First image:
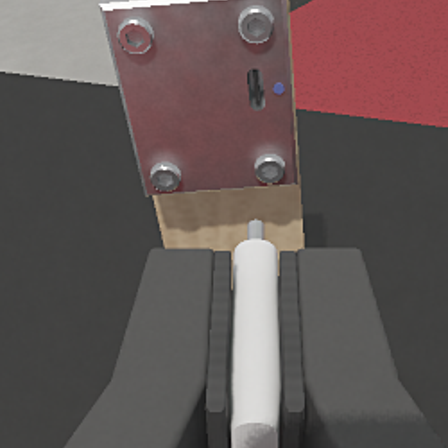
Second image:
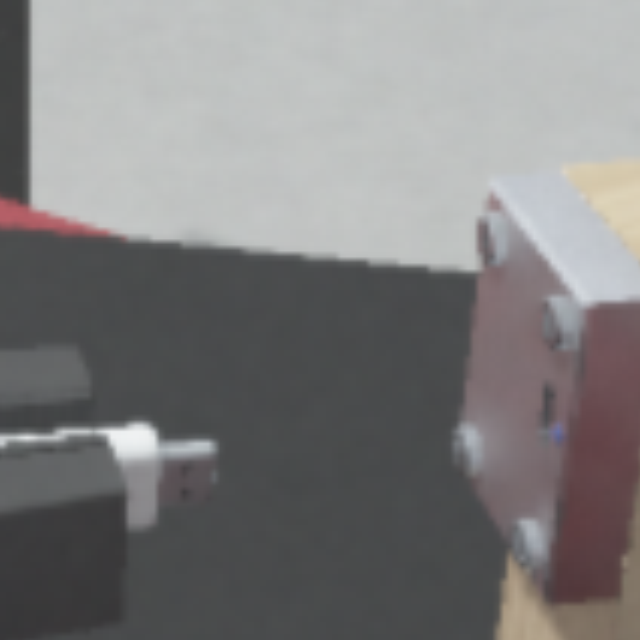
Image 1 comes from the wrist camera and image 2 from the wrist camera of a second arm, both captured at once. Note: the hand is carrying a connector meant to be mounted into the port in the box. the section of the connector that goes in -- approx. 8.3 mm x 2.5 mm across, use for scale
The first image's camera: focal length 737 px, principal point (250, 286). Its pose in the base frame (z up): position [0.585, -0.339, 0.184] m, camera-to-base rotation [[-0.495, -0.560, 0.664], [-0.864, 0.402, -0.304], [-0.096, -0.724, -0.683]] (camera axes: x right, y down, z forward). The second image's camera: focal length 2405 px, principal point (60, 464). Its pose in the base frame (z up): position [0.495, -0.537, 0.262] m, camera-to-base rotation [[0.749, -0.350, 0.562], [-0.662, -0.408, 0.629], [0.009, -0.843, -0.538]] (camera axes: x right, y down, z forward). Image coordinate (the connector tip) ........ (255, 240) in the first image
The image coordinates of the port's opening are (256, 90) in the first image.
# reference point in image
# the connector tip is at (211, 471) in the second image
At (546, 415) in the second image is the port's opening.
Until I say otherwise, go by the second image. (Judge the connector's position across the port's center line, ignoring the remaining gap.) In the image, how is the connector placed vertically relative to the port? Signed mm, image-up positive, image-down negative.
-2.6 mm
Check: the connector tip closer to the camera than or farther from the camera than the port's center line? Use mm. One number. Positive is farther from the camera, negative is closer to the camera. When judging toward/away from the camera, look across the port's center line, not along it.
2.1
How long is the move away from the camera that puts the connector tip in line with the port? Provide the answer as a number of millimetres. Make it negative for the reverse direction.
-2.1
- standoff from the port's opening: 40.1 mm
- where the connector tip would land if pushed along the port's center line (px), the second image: (542, 438)
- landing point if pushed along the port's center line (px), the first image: (256, 105)
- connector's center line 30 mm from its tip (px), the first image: (255, 397)
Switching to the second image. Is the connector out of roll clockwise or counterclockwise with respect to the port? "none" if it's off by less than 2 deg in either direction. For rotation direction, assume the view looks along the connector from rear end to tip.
clockwise
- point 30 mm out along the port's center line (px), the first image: (255, 183)
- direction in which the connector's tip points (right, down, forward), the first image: [0.01, -0.68, 0.74]
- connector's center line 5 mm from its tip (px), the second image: (169, 475)
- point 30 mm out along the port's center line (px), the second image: (298, 439)
